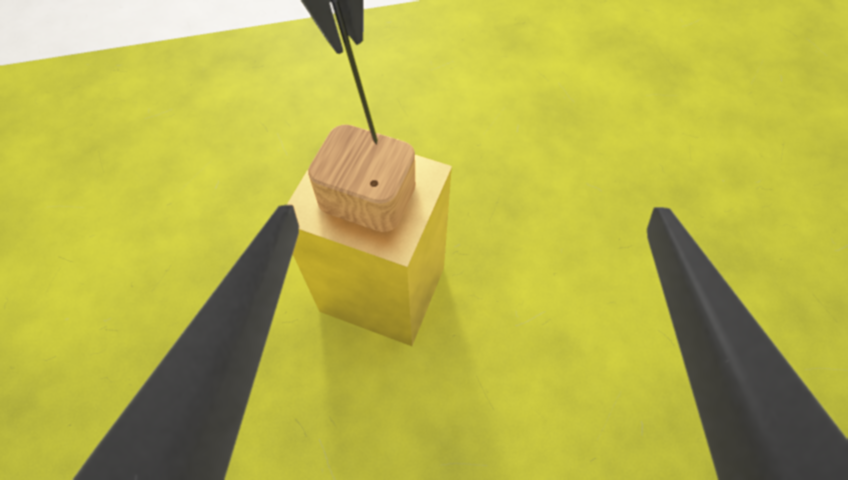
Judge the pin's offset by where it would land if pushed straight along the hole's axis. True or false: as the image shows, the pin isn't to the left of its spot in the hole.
True
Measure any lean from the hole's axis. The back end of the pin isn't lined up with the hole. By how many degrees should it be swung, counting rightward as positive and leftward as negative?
+5.8°
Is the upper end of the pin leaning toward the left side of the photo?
Yes
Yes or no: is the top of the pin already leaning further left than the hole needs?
yes
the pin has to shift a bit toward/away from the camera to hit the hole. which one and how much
away, 0.9 mm
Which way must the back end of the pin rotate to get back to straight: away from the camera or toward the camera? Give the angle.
Away from the camera, 2.2°
